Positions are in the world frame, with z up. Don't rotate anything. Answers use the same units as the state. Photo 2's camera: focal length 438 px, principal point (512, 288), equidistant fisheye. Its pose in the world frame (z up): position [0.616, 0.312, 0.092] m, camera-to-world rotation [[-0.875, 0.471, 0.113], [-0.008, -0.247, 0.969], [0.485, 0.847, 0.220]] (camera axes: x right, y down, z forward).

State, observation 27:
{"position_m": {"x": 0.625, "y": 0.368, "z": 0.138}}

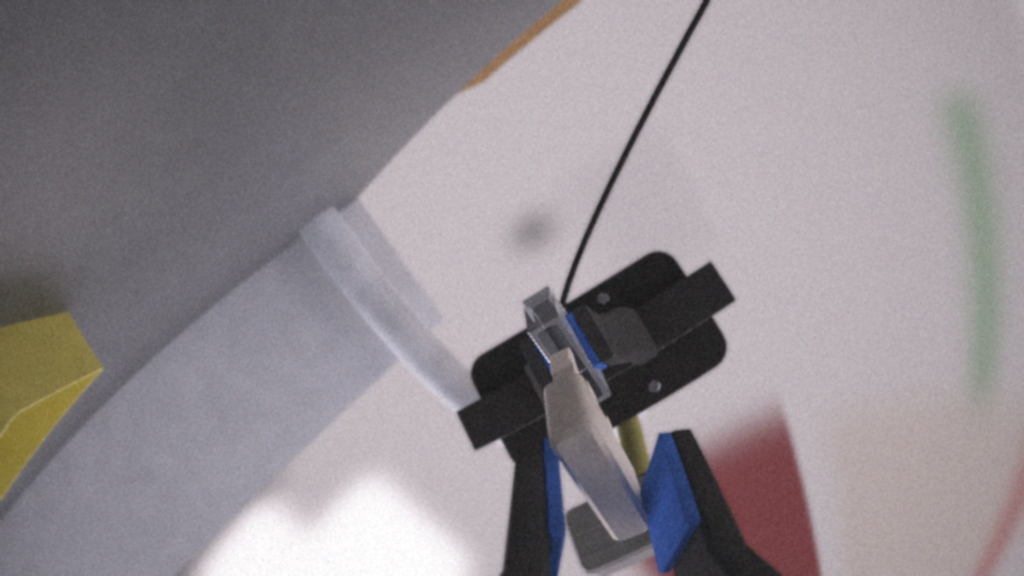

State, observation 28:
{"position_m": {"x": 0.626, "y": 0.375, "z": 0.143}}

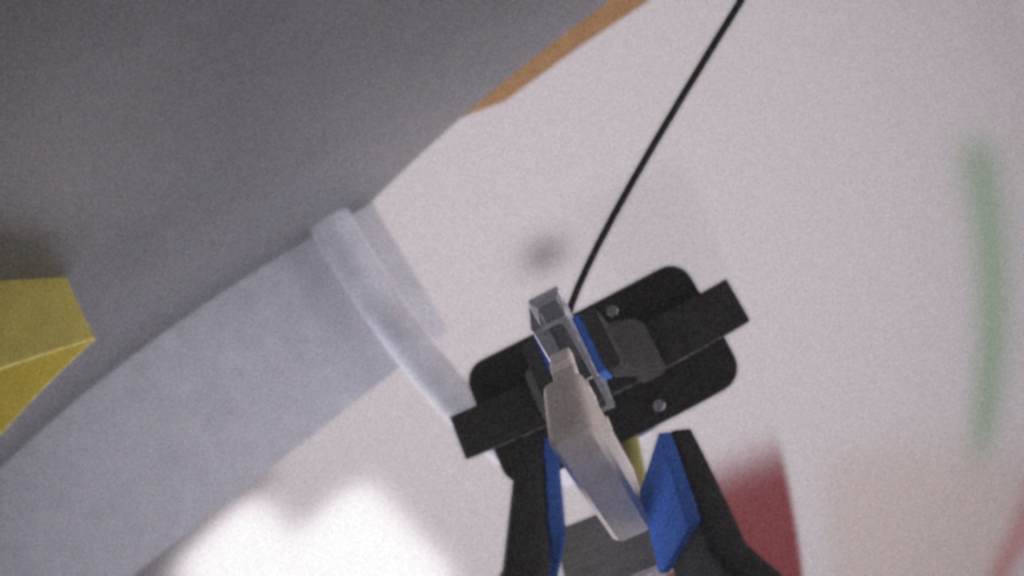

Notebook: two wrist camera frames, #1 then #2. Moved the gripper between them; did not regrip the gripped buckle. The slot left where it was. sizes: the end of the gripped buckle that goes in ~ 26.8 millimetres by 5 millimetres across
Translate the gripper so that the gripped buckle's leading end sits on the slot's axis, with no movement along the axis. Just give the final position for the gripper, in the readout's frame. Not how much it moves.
{"x": 0.626, "y": 0.375, "z": 0.143}
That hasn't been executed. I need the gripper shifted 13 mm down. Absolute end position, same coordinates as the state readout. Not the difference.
{"x": 0.626, "y": 0.375, "z": 0.130}
